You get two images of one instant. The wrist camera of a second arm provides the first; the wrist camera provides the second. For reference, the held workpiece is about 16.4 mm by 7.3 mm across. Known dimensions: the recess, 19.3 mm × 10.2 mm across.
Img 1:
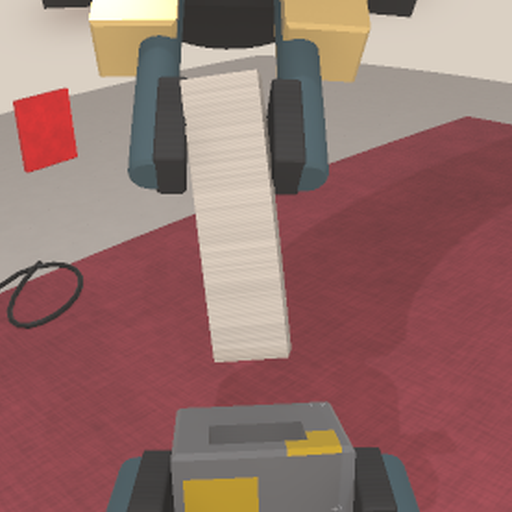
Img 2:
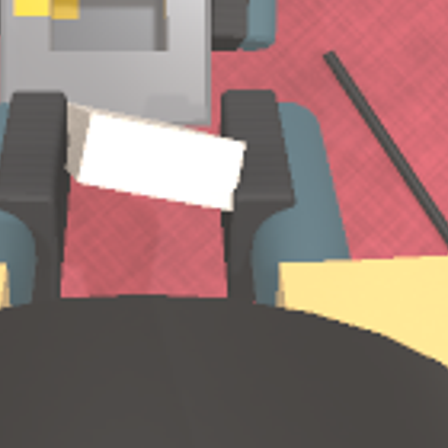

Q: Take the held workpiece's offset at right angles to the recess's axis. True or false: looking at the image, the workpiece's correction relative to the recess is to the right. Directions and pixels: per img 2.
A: True
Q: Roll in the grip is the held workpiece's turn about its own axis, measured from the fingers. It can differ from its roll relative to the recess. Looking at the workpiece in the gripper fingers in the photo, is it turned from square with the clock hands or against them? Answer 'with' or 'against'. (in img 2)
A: with
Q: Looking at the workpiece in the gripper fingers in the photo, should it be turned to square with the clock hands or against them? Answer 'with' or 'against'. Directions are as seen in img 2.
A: against
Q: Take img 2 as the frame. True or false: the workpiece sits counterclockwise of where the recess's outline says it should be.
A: False.
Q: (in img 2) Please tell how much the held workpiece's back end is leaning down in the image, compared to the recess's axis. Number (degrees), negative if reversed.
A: 0
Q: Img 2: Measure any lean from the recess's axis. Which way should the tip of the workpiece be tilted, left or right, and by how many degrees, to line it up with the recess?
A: Right, 5 degrees
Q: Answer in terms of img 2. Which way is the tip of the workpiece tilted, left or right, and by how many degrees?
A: Left, 5 degrees
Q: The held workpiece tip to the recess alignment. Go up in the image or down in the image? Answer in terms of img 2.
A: up
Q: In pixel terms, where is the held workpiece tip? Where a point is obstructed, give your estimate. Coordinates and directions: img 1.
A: (253, 355)
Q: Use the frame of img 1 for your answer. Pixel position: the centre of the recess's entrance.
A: (256, 432)
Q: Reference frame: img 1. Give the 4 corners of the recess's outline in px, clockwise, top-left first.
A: (208, 425), (301, 421), (308, 439), (209, 444)
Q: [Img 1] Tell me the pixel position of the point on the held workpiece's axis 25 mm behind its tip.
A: (240, 243)
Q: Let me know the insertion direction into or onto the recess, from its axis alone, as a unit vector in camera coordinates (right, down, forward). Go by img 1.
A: [0.02, 0.98, 0.21]
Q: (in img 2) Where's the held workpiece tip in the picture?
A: (104, 134)
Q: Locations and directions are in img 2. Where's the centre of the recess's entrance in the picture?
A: (108, 19)
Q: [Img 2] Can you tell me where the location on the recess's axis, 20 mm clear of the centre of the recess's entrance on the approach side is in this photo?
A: (110, 12)
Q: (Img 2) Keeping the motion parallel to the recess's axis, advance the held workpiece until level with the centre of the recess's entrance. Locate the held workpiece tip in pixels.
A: (104, 131)
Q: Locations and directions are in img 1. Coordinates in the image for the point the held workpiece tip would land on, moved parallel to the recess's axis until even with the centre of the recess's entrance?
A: (254, 402)
